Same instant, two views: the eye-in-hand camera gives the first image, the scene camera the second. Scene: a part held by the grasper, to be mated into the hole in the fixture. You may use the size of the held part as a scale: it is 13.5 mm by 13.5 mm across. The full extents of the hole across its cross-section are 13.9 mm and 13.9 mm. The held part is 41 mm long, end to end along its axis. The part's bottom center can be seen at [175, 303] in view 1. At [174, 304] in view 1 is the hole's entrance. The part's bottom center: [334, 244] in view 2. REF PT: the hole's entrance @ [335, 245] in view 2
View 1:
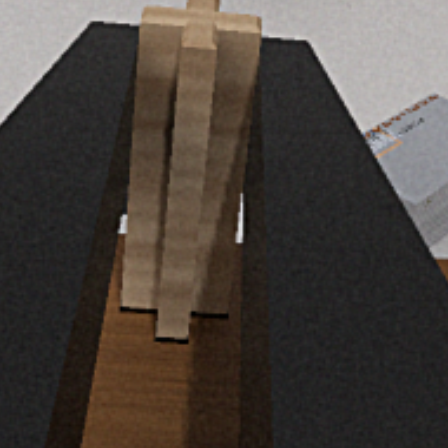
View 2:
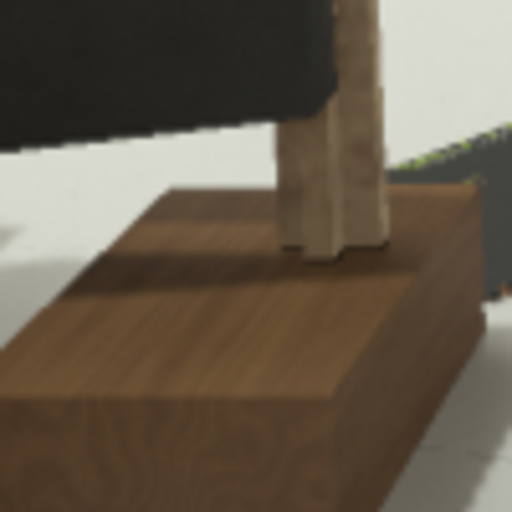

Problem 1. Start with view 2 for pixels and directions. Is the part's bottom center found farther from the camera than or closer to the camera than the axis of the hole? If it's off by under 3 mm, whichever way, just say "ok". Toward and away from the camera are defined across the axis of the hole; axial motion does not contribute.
ok
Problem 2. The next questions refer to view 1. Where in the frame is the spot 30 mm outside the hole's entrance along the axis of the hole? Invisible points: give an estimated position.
[194, 102]
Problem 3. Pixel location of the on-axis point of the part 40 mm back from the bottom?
[201, 25]
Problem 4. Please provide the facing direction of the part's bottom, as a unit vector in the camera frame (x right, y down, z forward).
[-0.12, 0.91, 0.40]
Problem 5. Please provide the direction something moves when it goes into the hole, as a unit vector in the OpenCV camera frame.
[-0.12, 0.91, 0.40]
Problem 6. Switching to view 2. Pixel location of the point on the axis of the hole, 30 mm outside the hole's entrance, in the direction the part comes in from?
[324, 19]
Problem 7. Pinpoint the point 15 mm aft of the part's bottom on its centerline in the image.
[329, 131]
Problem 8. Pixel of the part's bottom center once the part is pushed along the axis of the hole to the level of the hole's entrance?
[334, 245]
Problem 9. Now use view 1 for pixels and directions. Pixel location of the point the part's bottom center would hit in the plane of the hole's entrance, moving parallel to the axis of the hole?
[175, 304]
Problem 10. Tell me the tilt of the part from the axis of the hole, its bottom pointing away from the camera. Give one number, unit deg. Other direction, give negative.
0
